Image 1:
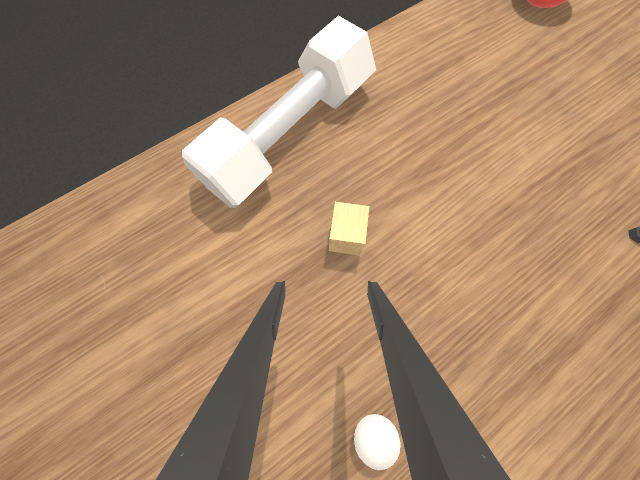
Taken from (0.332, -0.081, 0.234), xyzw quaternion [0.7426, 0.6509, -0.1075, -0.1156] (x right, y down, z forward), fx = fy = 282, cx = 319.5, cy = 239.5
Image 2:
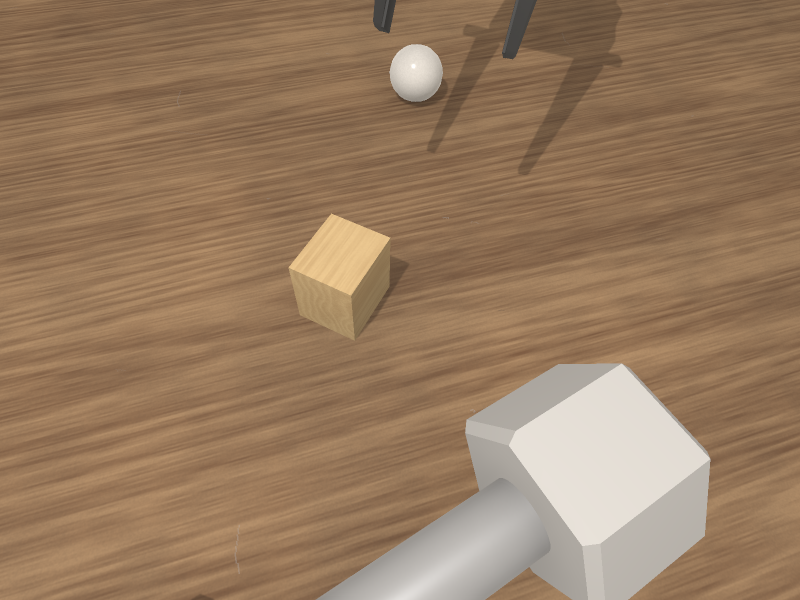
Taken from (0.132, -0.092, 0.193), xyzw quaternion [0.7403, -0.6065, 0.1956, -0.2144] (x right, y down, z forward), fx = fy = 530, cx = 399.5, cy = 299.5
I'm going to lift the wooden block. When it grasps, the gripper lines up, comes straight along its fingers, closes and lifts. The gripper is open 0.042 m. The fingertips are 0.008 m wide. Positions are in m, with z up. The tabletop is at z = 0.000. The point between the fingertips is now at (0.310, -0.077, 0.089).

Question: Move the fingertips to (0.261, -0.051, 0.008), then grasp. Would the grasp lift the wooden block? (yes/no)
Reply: yes

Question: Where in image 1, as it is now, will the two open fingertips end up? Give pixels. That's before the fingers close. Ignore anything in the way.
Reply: (322, 240) and (372, 240)

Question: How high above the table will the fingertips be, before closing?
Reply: 0.008 m

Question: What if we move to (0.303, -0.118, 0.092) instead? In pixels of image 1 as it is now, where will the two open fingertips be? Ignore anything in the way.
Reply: (202, 283) and (284, 283)

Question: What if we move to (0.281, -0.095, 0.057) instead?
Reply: (259, 254) and (324, 254)
